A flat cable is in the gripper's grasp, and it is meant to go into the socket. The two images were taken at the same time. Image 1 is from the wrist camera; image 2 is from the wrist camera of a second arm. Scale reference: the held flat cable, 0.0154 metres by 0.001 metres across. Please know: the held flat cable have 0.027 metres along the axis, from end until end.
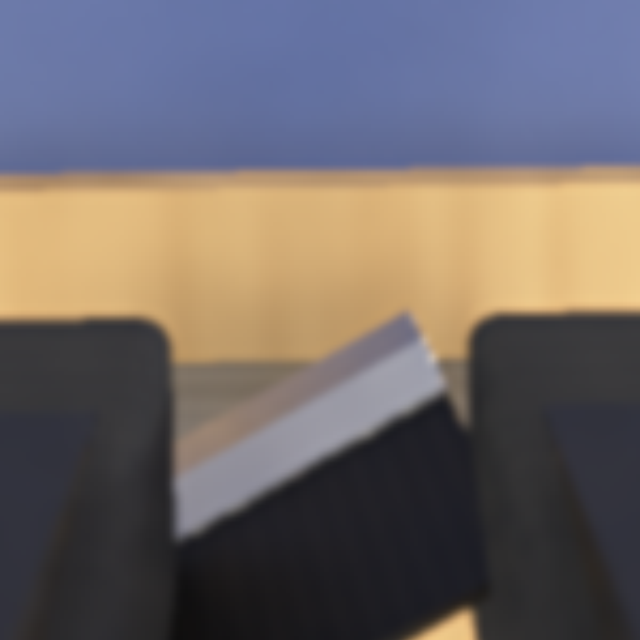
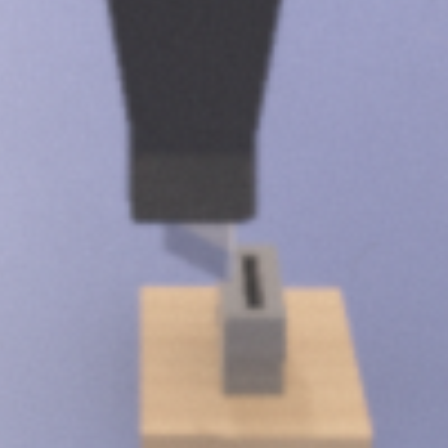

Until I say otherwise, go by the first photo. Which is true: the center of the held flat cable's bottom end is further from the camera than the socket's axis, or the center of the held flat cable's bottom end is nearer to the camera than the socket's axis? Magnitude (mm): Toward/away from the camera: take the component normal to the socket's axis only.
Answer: Nearer, 7 mm
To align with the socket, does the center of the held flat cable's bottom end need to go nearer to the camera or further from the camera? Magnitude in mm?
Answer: Further, 7 mm
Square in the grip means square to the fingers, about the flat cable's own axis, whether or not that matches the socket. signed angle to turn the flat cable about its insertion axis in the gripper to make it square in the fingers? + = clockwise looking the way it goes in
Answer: +28°
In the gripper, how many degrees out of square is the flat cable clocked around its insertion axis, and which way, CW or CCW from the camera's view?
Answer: 28° CCW
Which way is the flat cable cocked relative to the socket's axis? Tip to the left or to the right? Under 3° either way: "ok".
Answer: Left
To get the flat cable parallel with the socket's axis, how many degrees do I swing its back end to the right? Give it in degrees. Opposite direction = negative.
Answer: -7
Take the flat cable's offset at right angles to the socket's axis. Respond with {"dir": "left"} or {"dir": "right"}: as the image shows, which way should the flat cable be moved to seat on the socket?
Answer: {"dir": "right"}
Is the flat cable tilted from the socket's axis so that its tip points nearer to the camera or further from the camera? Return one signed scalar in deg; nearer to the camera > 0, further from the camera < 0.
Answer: 0
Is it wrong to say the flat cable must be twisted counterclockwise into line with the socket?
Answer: Yes
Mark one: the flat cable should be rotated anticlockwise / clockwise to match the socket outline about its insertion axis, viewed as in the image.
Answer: clockwise
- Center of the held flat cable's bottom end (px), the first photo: (274, 396)
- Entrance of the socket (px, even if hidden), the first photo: (309, 504)
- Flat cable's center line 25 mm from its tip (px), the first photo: (344, 638)
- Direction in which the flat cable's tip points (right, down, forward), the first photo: [-0.14, -0.20, 0.97]
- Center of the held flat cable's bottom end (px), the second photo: (197, 265)
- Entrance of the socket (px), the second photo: (251, 280)
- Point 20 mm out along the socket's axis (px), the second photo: (258, 123)
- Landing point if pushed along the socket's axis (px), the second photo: (196, 284)
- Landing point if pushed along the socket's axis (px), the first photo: (275, 376)
